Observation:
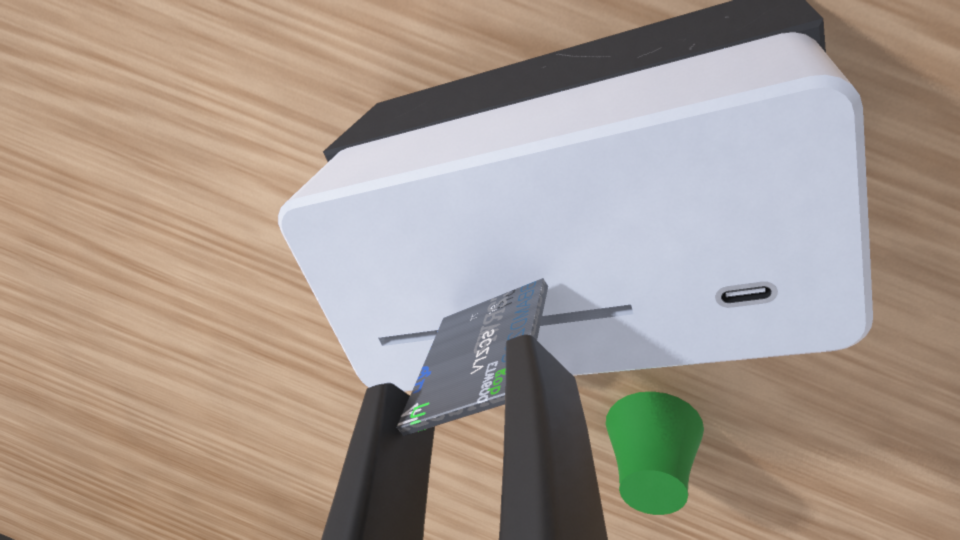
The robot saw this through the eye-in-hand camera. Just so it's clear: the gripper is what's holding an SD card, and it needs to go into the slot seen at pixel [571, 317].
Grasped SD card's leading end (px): (493, 302)
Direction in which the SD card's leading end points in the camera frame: [0.21, -0.52, 0.83]
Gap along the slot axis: 2.3 mm
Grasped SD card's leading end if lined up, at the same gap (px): (570, 323)
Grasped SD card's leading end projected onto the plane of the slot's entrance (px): (496, 295)
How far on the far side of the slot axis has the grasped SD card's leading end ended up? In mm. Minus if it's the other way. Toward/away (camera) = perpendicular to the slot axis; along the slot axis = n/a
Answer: -0.1
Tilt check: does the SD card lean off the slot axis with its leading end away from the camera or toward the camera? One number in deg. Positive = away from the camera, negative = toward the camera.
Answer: 1
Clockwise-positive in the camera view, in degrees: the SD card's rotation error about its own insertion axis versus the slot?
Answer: -13°
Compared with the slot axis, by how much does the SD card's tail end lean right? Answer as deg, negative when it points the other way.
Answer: 1
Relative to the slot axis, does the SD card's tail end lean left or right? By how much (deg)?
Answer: Right, 1 degree
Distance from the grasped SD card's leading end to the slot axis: 15.9 mm
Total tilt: 2 degrees
